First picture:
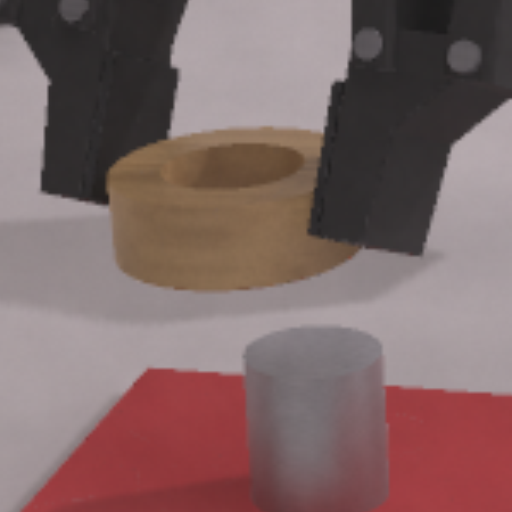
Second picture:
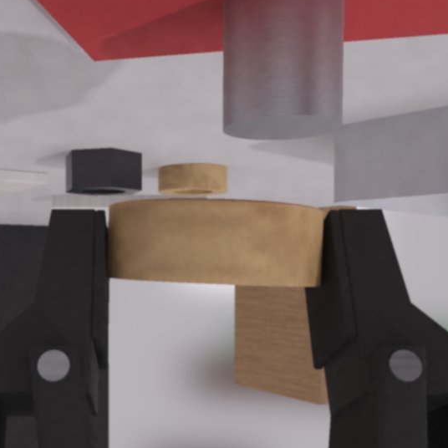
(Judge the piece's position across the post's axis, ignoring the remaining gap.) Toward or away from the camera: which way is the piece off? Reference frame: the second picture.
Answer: Toward the camera
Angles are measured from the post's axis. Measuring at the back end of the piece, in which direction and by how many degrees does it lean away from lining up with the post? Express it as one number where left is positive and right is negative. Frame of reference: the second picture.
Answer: +2°
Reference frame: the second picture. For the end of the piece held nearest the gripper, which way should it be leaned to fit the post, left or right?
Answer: right
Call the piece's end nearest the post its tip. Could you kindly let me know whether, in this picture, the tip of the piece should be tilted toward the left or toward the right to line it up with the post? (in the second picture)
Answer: The tip should be tilted toward the left.
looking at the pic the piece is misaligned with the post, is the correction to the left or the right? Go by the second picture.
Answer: to the right
